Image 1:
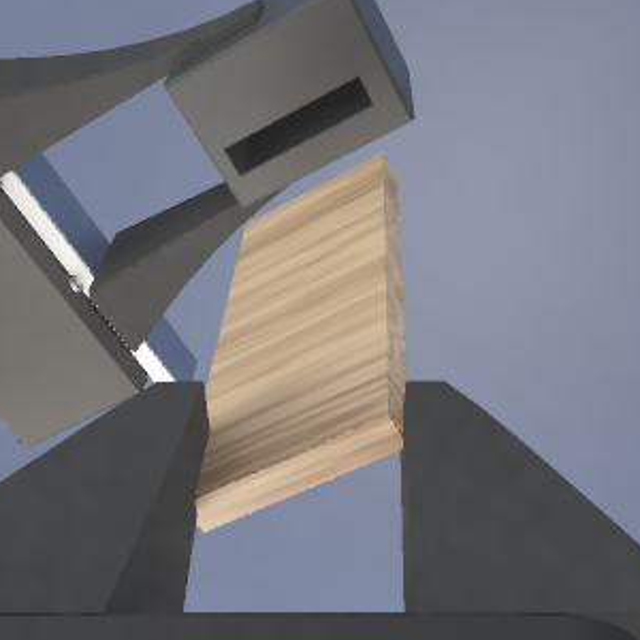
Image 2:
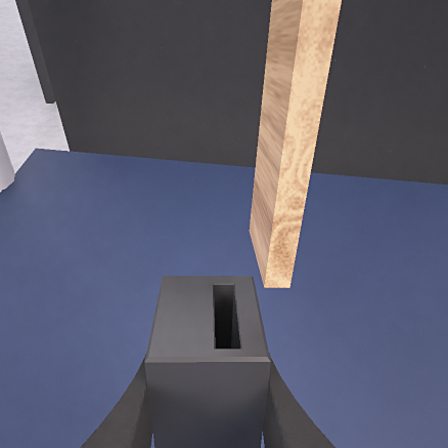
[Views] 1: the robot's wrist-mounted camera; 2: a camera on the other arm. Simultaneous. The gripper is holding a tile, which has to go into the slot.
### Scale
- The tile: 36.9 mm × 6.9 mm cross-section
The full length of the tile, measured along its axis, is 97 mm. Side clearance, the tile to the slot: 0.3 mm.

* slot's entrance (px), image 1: (298, 127)
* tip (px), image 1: (320, 200)
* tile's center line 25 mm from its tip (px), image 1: (315, 251)
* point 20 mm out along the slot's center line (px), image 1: (293, 156)
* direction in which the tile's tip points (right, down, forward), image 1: [0.00, -0.60, 0.80]
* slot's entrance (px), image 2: (225, 312)
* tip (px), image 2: (266, 256)
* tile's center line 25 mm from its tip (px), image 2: (277, 172)
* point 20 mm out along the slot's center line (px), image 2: (227, 257)
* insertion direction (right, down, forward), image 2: [-0.01, 0.84, 0.55]
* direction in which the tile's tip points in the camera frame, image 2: [-0.04, 0.82, 0.57]
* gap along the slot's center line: 20.3 mm
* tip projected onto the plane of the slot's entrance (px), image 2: (261, 311)
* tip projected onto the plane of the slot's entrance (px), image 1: (323, 168)
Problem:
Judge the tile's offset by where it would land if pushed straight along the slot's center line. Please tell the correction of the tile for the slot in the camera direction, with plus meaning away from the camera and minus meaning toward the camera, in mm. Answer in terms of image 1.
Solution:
-9.3 mm
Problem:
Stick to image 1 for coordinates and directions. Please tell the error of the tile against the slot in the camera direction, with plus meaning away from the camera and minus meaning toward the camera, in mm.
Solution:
+9.3 mm
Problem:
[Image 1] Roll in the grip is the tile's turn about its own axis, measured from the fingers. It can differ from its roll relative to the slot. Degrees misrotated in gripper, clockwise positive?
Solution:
-29°
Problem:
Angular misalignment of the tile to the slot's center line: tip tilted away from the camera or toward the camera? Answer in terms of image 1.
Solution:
toward
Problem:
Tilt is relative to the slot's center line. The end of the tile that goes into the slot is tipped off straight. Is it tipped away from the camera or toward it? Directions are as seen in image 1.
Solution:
toward
